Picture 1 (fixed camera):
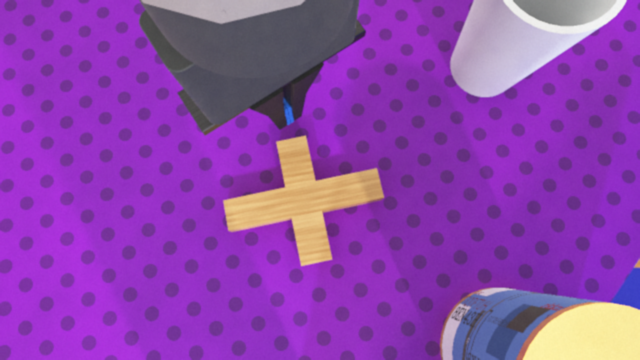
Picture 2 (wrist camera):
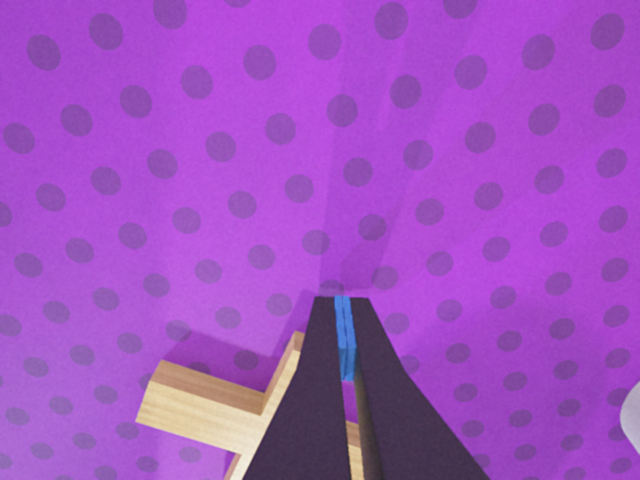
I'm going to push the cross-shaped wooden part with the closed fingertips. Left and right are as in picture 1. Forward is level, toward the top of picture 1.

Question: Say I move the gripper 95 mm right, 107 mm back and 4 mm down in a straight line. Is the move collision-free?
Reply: No.
